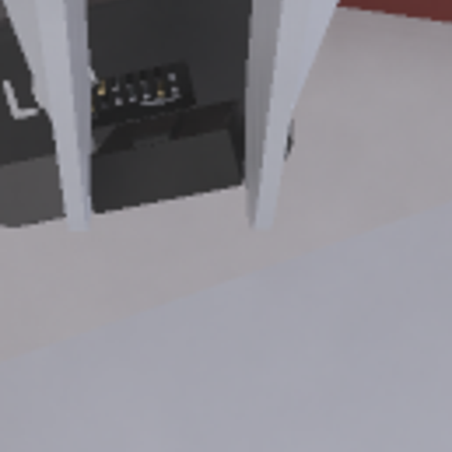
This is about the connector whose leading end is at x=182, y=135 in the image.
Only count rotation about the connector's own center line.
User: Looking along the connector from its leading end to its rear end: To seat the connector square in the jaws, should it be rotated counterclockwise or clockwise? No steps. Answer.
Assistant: Counterclockwise
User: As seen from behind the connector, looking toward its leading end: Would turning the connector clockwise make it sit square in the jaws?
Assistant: Yes
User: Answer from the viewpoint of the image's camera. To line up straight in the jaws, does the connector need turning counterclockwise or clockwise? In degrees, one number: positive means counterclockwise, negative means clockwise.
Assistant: -16
